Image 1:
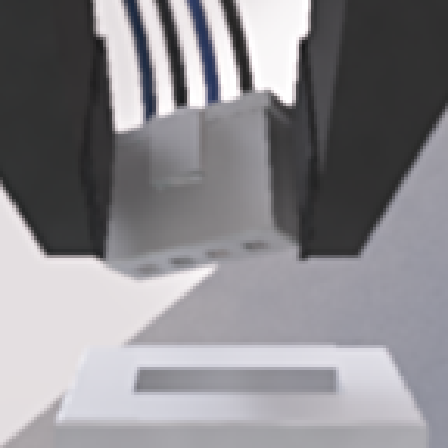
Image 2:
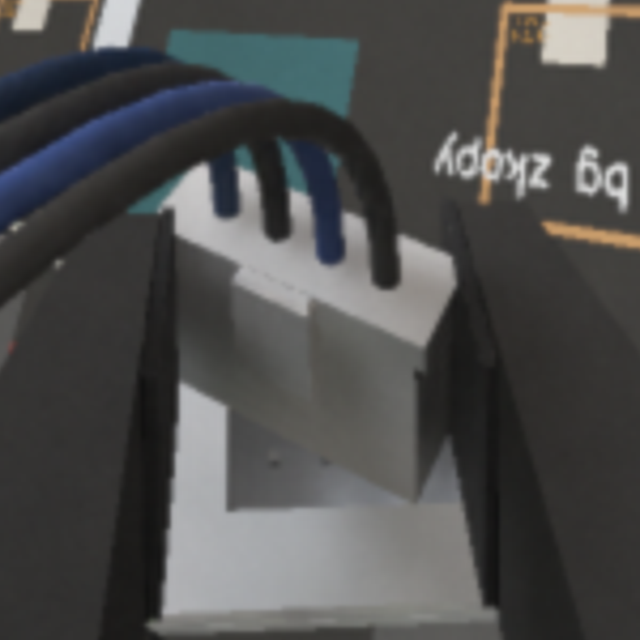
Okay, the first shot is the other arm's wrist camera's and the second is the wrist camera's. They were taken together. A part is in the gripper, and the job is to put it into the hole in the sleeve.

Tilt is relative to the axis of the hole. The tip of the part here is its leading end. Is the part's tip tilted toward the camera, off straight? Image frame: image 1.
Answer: Yes.
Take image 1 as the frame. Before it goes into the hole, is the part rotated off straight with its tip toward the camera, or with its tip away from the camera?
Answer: It's rotated with its tip toward the camera.
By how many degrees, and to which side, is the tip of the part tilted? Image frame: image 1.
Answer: 2° to the right
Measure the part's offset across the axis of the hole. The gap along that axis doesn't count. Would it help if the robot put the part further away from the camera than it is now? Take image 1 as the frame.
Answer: No
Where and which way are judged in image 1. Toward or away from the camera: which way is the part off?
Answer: Away from the camera
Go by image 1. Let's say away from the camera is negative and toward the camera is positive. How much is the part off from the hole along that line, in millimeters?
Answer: -1.6 mm
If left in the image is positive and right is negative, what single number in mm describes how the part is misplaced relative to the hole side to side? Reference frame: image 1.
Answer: +3.7 mm
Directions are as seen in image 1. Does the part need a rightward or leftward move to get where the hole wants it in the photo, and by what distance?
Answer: Rightward, 3.7 mm
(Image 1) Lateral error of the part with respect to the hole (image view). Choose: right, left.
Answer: Left
